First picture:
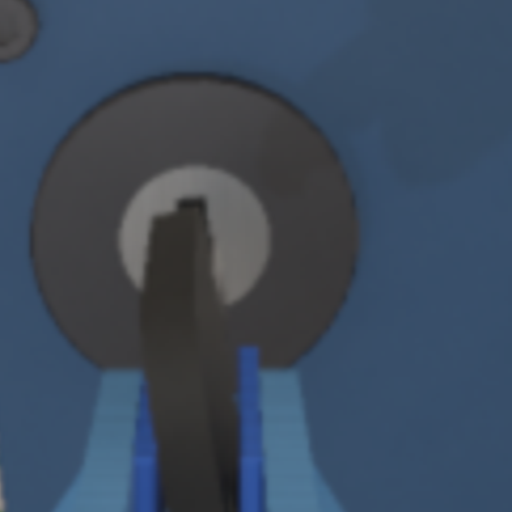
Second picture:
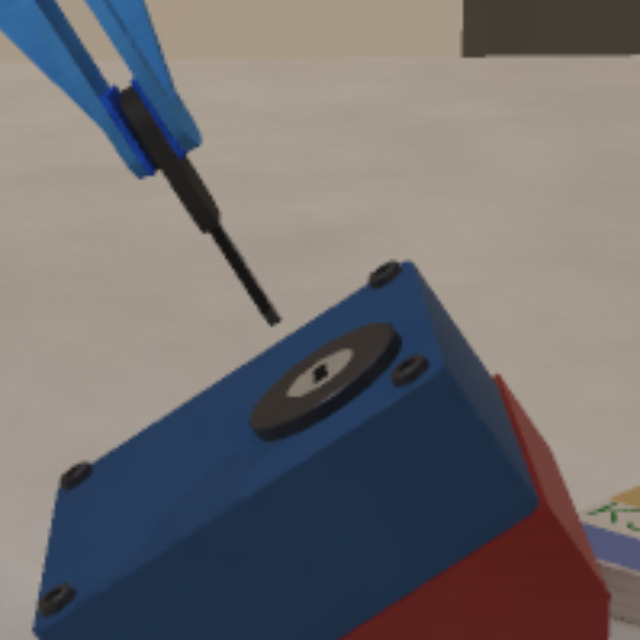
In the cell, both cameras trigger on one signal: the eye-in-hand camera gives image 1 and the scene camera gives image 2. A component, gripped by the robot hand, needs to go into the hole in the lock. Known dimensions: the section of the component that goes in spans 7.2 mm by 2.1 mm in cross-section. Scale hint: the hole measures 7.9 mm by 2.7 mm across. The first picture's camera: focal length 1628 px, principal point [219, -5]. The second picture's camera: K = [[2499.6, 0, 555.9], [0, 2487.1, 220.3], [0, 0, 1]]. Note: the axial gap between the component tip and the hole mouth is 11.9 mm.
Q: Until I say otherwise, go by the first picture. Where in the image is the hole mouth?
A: [195, 240]
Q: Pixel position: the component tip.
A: [209, 266]
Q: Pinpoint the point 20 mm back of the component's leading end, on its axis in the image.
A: [207, 365]
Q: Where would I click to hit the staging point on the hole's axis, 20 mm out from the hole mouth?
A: [200, 308]
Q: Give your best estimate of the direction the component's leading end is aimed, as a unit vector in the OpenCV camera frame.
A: [0.00, -0.18, 0.98]
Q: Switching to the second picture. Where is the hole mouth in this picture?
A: [320, 373]
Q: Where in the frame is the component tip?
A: [276, 322]
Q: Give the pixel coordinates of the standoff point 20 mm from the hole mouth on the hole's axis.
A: [253, 279]
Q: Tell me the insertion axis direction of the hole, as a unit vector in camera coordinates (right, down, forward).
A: [0.53, 0.80, 0.27]
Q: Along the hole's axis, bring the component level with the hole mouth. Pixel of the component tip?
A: [315, 378]
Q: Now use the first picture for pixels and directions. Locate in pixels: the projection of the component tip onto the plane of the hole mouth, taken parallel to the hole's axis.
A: [205, 229]
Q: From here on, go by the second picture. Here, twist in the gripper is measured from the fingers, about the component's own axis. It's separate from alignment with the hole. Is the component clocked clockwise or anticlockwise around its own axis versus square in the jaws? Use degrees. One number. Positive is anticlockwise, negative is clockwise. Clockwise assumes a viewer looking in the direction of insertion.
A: 9
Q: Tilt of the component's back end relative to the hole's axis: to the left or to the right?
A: Right
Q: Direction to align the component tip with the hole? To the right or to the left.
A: Right
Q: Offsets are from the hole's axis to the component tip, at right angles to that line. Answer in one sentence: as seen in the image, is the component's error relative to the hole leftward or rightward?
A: Its error is leftward.
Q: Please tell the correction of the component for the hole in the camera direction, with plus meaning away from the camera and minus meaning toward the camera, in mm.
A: +1 mm
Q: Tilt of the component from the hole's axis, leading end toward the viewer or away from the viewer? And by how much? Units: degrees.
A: 3° toward
